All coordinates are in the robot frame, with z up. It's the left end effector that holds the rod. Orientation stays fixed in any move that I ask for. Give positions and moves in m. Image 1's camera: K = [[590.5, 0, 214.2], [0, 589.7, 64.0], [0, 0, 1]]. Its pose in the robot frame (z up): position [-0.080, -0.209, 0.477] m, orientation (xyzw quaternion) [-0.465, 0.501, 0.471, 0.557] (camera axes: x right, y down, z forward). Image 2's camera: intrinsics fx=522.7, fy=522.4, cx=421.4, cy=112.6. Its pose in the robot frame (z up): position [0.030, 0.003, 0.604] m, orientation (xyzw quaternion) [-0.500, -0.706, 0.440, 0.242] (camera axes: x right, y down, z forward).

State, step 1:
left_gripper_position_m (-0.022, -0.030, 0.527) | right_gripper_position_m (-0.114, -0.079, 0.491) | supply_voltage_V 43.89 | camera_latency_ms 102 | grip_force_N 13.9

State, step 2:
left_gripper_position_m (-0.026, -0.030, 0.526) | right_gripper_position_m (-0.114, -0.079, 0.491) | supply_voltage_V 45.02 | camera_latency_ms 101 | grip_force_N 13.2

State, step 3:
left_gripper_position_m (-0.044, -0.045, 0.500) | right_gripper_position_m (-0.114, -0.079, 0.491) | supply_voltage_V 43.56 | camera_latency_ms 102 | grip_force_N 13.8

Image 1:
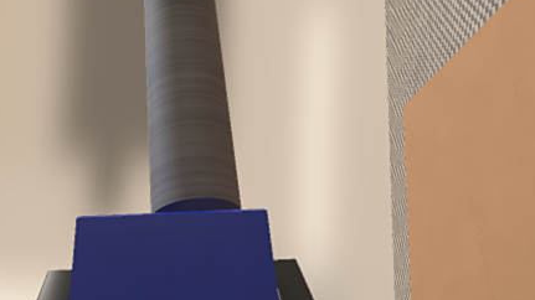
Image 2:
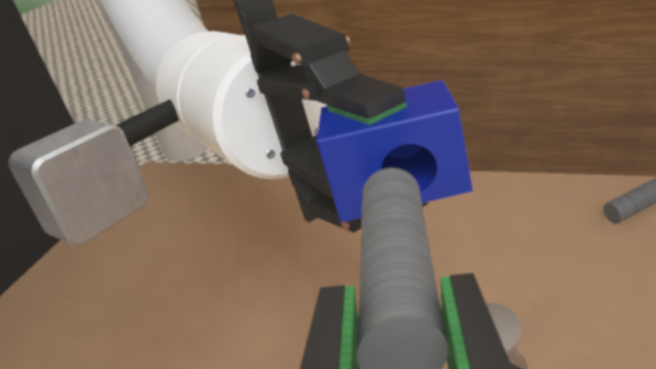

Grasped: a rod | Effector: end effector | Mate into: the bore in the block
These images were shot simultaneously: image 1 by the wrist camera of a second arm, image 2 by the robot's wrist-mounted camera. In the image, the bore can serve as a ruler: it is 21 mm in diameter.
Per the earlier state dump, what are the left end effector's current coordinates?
(-0.044, -0.045, 0.500)
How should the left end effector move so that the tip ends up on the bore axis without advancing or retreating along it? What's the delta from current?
(-0.005, 0.007, 0.004)
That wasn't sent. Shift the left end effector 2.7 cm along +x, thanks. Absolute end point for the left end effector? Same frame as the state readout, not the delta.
(-0.017, -0.045, 0.500)
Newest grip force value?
13.8 N
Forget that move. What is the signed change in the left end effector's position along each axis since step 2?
(-0.018, -0.015, -0.026)
